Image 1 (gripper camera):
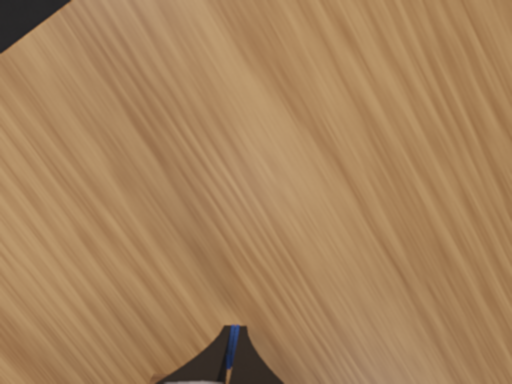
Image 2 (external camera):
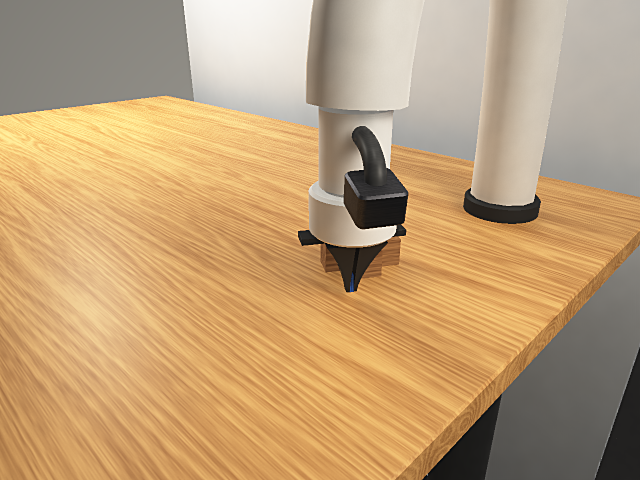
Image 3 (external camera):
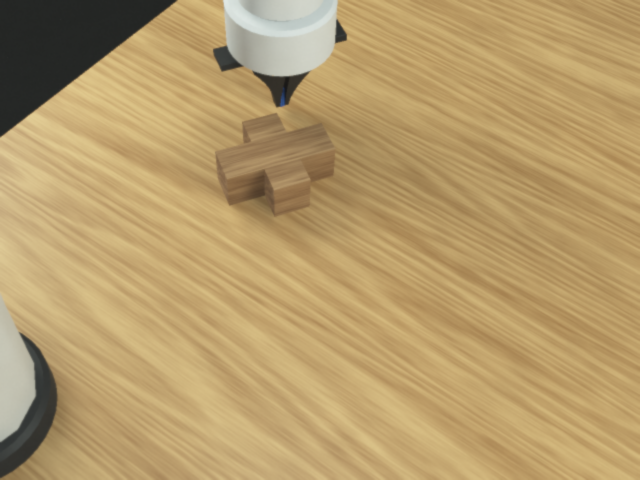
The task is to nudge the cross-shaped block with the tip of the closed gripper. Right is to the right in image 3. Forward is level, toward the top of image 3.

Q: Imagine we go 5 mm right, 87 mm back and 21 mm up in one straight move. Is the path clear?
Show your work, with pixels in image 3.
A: Path of the gripper's tip: [281, 104] to [285, 179]
Height above the table: 5 mm to 26 mm
After 22 mm, a finger hits the cross-shaped block at [274, 113].
Answer: No
